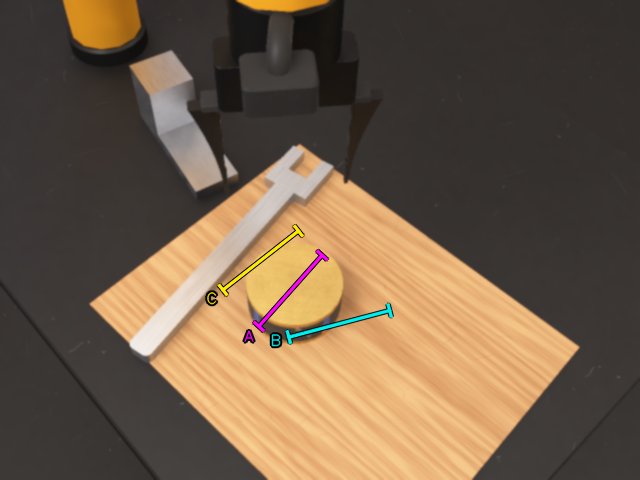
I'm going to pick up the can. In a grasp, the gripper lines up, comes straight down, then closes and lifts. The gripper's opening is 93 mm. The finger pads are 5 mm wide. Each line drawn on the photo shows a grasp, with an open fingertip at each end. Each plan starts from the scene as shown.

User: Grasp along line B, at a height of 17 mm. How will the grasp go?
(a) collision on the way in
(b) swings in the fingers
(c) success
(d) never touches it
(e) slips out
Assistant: a

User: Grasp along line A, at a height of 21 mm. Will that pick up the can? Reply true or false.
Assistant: true
